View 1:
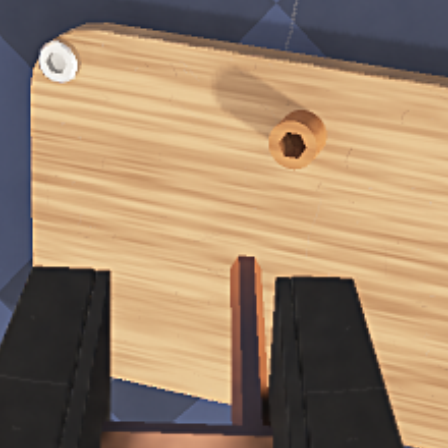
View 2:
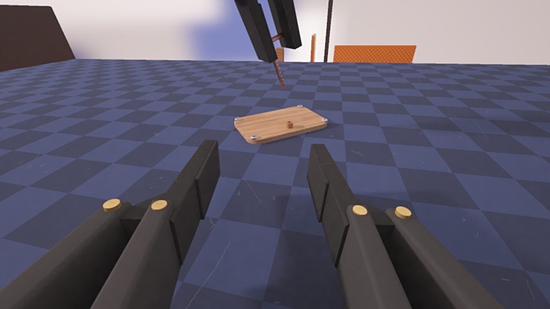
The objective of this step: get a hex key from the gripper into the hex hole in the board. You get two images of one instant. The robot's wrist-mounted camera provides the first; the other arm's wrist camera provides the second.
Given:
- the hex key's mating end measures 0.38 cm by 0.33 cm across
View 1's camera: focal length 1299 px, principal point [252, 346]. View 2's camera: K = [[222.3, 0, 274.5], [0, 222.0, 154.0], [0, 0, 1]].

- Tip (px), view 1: [245, 267]
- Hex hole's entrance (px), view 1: [292, 145]
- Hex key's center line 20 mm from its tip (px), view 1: [248, 344]
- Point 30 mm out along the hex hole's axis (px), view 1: [222, 219]
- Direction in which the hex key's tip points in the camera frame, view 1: [-0.02, -0.47, 0.88]
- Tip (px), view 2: [283, 87]
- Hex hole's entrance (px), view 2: [289, 122]
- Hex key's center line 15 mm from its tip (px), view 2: [278, 71]
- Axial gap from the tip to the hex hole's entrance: 34 mm
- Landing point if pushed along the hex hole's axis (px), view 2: [283, 121]
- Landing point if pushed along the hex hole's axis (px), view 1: [320, 176]

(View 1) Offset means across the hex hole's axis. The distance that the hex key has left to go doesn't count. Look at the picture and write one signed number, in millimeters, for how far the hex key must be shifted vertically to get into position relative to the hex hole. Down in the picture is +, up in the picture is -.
-4 mm

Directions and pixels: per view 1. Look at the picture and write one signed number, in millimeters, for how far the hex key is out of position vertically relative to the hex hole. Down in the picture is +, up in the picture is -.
+4 mm

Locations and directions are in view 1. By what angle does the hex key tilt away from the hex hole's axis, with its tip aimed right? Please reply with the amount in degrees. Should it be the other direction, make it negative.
-19.3

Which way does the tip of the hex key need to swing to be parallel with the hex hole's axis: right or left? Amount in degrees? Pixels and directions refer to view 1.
19.3° right

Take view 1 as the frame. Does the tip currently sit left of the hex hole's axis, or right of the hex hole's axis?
Right

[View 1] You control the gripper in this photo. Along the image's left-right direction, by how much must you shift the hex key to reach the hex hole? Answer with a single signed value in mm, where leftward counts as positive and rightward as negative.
+4 mm

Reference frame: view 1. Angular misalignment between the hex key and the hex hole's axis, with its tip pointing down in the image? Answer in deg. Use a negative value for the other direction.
-0.8

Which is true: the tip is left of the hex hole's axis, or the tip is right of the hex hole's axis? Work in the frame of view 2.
Left
